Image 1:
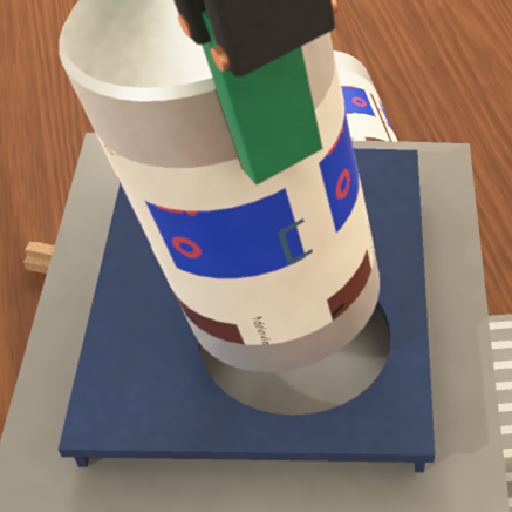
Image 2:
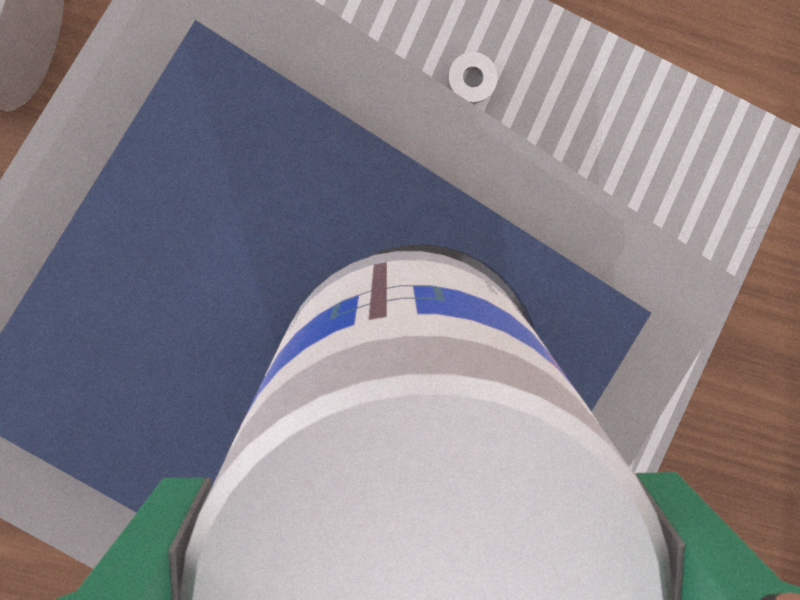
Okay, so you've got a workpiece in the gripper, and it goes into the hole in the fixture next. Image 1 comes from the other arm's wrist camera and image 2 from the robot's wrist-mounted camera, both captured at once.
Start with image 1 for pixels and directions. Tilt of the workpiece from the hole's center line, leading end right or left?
Right

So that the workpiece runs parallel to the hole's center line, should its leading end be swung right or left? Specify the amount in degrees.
10.6° left

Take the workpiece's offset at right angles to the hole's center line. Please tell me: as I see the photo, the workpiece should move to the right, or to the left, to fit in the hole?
To the right

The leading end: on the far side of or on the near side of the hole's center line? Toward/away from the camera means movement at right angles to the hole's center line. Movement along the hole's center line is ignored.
Far side

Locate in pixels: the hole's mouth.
[295, 334]

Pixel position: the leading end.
[284, 296]

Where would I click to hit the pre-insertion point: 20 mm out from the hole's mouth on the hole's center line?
[294, 297]

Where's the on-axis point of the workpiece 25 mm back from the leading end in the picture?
[267, 246]

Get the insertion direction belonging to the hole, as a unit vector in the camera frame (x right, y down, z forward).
[-0.04, 0.60, 0.80]

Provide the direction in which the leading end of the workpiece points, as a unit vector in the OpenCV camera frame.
[0.14, 0.59, 0.80]

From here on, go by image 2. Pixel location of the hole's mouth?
[421, 367]

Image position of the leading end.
[408, 377]

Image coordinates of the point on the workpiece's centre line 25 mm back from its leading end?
[410, 408]

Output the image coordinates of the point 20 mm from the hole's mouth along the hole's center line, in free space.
[431, 376]

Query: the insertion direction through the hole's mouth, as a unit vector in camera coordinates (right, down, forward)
[-0.11, -0.05, 0.99]

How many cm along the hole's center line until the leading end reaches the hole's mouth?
1.55 cm

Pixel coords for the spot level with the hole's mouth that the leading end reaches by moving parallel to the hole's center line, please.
[401, 369]

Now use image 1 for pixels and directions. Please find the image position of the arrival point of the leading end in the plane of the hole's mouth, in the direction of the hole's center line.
[286, 324]
